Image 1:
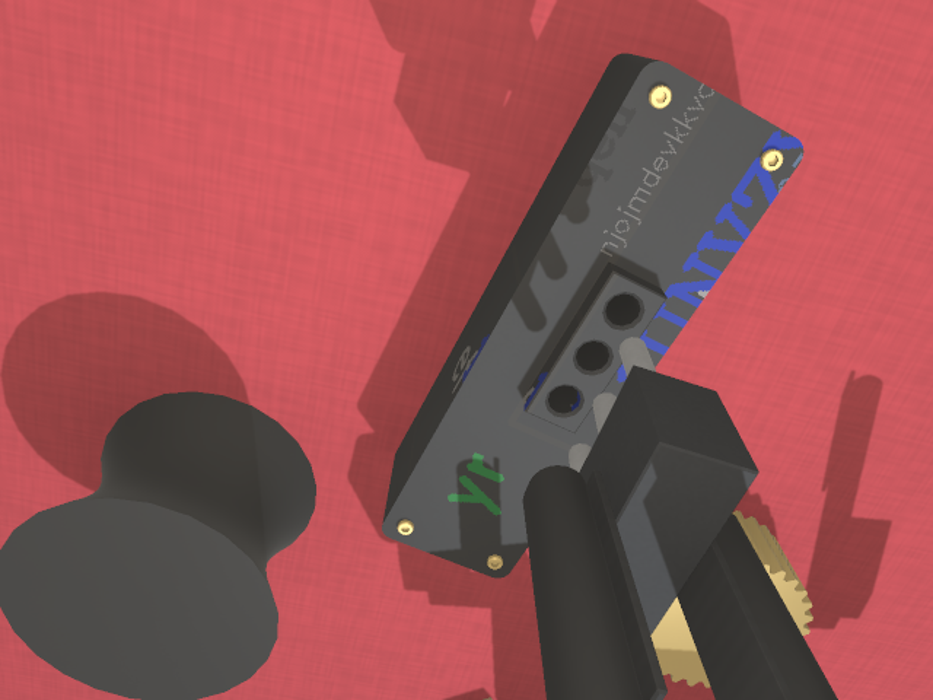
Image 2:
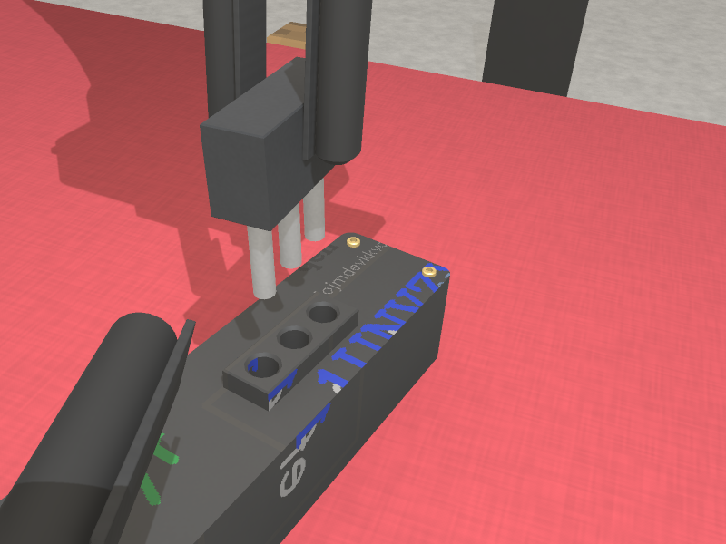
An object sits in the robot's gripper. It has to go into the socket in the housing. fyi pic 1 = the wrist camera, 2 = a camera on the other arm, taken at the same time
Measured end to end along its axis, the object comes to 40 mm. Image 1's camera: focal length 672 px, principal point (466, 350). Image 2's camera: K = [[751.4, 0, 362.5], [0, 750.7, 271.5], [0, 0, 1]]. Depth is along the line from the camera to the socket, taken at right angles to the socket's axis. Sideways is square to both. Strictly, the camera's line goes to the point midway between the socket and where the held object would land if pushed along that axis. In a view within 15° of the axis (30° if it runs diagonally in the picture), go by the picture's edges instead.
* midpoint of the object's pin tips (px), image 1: (605, 403)
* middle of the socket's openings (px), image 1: (593, 357)
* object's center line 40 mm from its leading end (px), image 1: (644, 564)
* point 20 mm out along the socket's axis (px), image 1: (610, 406)
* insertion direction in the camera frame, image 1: [0.01, -0.44, 0.90]
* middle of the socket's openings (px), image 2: (294, 337)
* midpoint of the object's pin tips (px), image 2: (291, 262)
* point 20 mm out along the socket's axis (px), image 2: (295, 268)
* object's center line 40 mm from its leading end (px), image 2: (281, 93)
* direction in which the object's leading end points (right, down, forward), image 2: [-0.01, 0.81, 0.59]
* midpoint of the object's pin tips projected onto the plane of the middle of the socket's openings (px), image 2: (290, 333)
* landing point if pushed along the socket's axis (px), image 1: (588, 353)

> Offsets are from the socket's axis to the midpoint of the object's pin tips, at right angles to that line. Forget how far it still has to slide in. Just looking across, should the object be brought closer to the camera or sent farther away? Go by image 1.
farther away

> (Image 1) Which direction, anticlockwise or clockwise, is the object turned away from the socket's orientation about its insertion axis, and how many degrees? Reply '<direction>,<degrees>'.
anticlockwise,9
